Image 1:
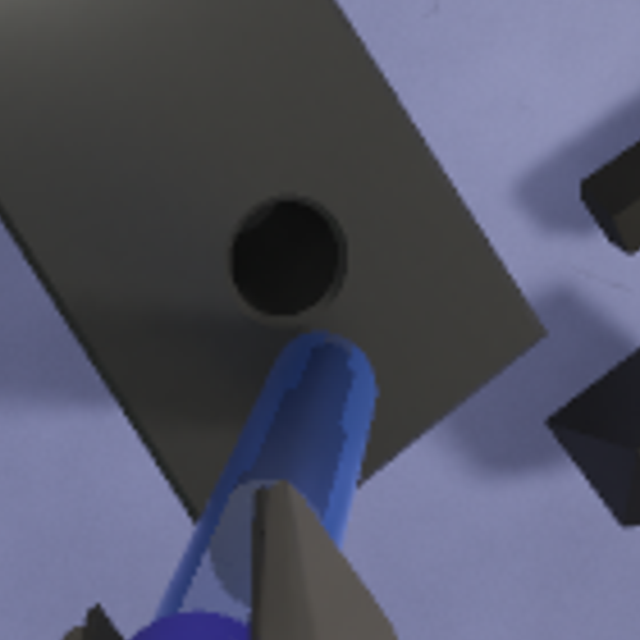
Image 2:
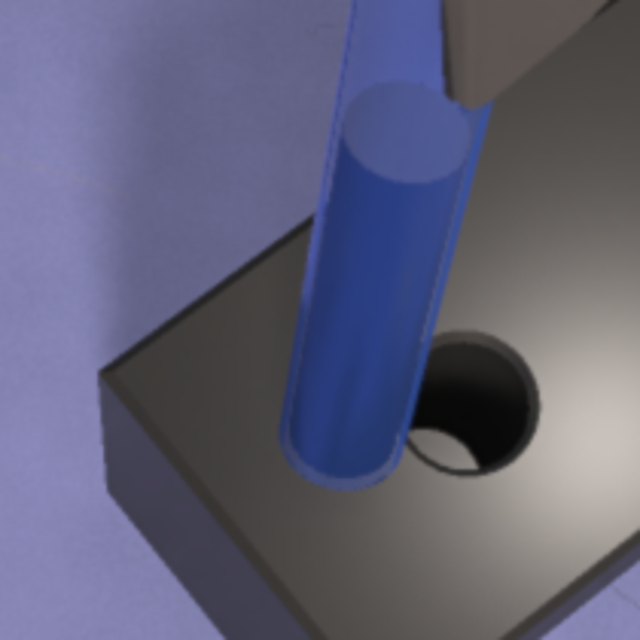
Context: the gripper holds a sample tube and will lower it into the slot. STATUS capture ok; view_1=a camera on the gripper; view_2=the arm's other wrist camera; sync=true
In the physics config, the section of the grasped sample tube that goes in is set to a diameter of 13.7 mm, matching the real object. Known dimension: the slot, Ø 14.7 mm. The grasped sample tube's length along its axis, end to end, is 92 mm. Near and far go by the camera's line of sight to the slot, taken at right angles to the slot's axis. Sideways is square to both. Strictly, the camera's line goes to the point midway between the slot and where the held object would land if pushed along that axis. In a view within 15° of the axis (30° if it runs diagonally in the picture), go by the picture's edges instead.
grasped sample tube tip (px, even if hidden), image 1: (323, 386)
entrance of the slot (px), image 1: (286, 260)
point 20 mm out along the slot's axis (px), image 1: (319, 310)
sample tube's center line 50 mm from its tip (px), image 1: (269, 541)
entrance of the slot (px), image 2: (466, 403)
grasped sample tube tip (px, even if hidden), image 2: (340, 441)
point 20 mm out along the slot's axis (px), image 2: (491, 353)
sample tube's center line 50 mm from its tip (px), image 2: (405, 139)
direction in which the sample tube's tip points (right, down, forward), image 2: [-0.17, 0.43, 0.88]
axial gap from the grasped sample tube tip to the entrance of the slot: 3.4 mm
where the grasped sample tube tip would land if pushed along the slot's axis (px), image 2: (338, 449)
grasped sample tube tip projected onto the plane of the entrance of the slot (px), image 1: (317, 376)

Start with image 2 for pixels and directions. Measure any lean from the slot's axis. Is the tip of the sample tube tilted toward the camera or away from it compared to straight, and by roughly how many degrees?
Toward the camera, 19°

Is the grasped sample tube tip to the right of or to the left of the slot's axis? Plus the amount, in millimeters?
left, 11.1 mm

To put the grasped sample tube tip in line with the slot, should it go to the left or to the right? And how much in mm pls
right, 11.1 mm

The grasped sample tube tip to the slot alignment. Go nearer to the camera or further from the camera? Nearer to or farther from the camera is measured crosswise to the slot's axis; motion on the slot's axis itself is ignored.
further

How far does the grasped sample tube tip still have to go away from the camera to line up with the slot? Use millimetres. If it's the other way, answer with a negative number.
10.6

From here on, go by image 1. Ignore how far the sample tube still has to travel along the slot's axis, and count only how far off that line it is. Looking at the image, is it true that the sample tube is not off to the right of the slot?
No

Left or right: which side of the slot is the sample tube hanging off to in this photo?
right
